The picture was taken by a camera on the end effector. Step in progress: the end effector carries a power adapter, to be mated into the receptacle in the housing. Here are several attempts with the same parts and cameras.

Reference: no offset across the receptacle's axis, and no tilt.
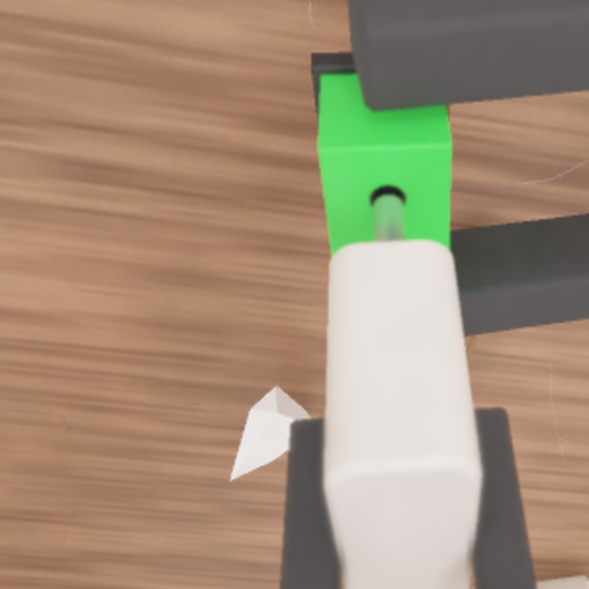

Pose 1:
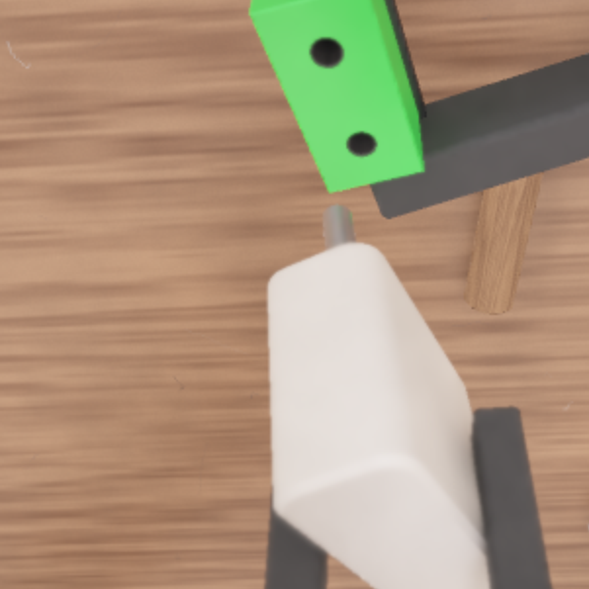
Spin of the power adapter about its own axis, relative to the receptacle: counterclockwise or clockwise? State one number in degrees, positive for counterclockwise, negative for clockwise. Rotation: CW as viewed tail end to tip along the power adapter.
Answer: 7
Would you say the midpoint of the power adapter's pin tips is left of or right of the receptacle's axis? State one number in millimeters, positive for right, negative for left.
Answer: 2.8
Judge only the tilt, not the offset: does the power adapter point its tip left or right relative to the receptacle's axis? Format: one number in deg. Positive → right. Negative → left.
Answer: -5
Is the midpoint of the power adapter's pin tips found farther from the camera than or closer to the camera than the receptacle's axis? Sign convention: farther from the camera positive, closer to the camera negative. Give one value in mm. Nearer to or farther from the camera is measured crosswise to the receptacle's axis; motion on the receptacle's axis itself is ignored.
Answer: 10.1
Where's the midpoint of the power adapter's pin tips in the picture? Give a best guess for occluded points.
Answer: x=363, y=254
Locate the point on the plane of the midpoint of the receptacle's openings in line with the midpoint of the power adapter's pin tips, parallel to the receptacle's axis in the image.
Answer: x=361, y=149
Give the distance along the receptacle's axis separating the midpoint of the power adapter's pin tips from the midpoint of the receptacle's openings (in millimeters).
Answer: 27.5 mm

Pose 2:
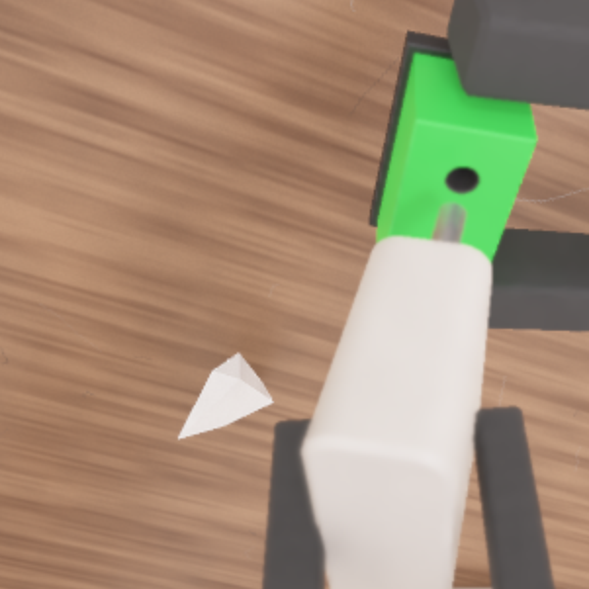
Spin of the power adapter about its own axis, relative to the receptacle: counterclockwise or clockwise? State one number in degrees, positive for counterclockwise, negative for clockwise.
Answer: 12
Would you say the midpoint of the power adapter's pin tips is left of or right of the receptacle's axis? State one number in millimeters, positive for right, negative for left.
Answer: 0.1
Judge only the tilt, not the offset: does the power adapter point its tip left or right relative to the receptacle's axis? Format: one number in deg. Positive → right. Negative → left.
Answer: 11
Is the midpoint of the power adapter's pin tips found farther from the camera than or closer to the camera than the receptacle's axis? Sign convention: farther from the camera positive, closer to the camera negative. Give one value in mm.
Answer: -0.1
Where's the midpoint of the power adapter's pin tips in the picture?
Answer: x=451, y=258
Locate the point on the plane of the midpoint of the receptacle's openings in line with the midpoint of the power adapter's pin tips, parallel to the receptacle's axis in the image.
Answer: x=449, y=224
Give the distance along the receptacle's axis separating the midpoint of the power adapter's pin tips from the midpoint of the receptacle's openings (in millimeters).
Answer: 8.2 mm

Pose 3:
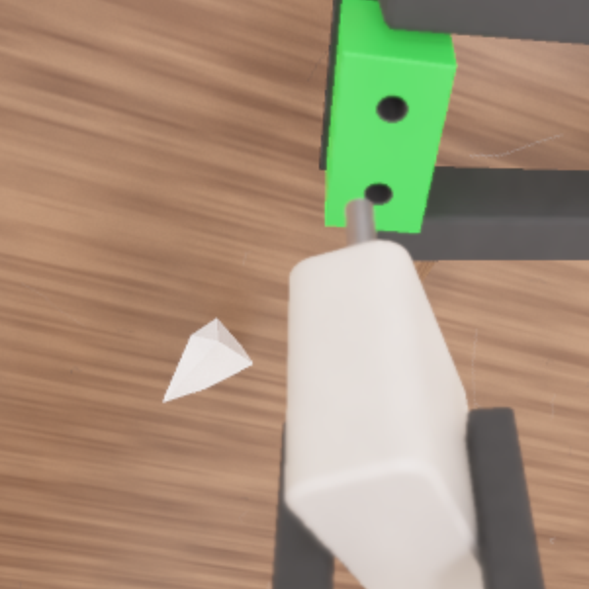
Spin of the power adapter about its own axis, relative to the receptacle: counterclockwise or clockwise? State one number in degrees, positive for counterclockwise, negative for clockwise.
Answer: 25
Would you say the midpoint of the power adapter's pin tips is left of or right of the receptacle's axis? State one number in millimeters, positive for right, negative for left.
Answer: -1.8
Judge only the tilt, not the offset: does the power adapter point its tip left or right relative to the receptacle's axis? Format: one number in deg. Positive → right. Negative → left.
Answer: -2
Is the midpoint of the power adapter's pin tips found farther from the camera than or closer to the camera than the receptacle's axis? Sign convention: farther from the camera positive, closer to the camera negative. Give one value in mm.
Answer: -0.3
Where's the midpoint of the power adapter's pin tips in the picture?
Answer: x=378, y=249
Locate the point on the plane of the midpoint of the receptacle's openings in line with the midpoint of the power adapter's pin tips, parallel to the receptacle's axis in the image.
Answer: x=374, y=152
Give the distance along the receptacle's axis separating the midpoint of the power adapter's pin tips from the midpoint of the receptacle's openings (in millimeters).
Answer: 25.1 mm
